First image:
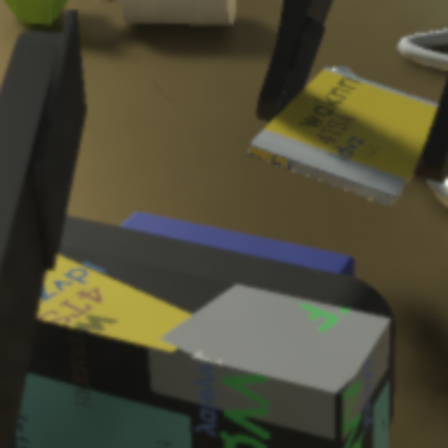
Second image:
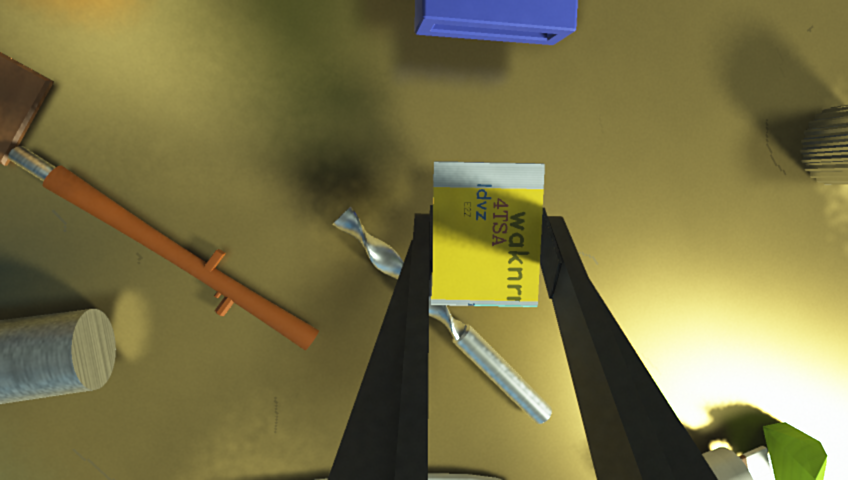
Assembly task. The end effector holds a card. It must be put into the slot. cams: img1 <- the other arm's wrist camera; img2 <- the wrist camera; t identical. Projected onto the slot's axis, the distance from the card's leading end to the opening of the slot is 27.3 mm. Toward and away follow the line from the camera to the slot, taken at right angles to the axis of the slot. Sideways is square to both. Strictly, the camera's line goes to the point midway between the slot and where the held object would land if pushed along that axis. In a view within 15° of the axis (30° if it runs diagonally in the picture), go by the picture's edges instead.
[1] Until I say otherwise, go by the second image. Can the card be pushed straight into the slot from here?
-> Not yet. Turn the card 10 degrees clockwise, as seen from its tail end. Then slide it straight in.
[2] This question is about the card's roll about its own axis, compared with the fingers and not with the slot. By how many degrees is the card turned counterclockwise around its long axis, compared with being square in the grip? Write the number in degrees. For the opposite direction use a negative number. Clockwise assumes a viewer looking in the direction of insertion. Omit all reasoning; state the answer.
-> 0
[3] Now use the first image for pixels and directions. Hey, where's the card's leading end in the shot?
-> (319, 175)
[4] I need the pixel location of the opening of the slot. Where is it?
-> (242, 266)
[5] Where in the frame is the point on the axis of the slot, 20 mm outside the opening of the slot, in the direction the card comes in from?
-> (300, 198)
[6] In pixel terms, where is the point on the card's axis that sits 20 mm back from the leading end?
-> (365, 121)
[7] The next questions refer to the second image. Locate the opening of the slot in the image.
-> (493, 32)
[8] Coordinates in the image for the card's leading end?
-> (488, 162)
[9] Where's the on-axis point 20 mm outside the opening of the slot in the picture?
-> (490, 128)
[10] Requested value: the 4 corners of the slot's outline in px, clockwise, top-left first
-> (436, 24), (554, 34), (546, 40), (432, 31)
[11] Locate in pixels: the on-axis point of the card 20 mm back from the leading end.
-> (485, 252)
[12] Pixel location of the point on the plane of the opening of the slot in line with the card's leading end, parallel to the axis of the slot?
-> (493, 32)
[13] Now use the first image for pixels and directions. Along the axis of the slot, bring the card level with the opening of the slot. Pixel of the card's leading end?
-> (243, 264)
